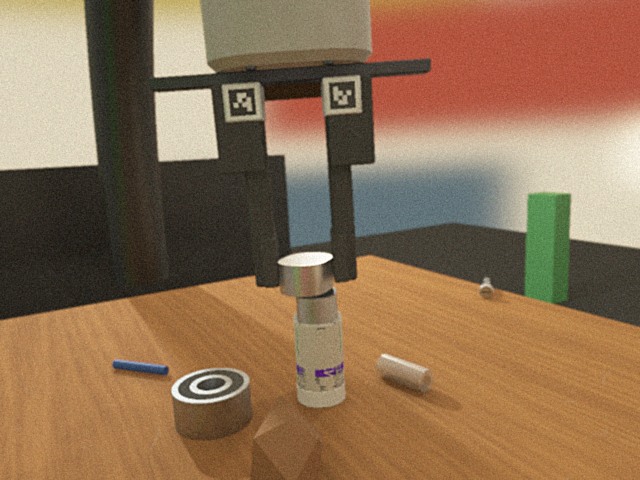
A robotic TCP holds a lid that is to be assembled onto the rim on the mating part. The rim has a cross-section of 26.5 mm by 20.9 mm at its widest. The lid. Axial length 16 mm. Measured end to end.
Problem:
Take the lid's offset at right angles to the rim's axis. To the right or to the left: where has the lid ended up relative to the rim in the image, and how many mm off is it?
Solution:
To the left, 4.5 mm
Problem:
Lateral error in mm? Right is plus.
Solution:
-4.5 mm
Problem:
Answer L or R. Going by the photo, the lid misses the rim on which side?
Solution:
L
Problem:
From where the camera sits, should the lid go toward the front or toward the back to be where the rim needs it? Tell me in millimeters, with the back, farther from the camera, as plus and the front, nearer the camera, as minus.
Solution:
-3.2 mm
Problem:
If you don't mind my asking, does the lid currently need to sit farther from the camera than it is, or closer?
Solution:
closer
